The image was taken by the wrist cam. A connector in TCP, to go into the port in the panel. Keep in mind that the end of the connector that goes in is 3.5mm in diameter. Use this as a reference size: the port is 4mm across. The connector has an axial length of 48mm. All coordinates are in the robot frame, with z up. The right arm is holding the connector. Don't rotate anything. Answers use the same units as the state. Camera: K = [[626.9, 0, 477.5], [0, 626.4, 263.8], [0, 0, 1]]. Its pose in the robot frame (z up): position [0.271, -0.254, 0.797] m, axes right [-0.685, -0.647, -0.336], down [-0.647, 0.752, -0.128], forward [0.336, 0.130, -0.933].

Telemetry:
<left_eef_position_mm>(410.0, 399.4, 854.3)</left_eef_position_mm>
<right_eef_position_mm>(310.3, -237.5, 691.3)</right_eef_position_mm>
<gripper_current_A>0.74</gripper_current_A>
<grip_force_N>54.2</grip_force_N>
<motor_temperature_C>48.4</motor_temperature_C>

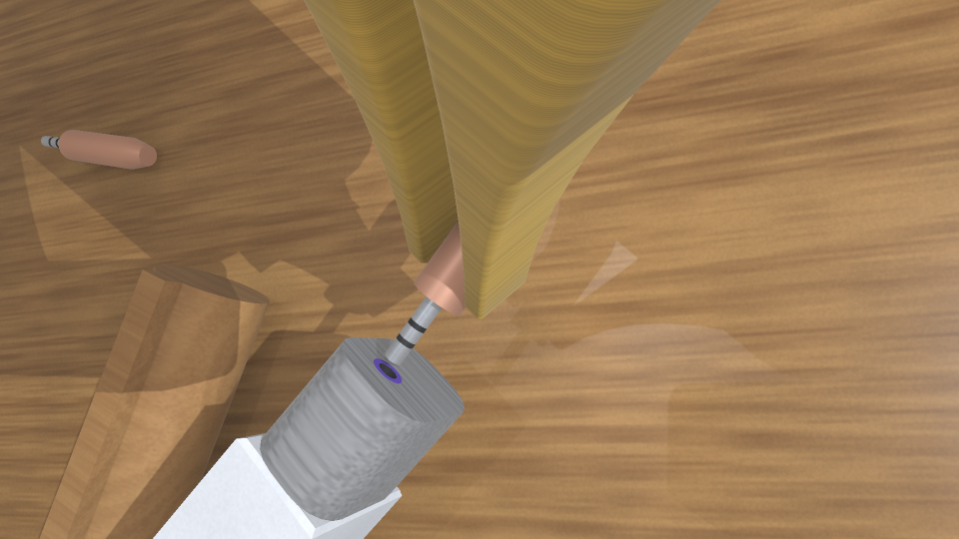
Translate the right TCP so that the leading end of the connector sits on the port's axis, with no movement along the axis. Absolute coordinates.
(309.6, -237.5, 691.1)
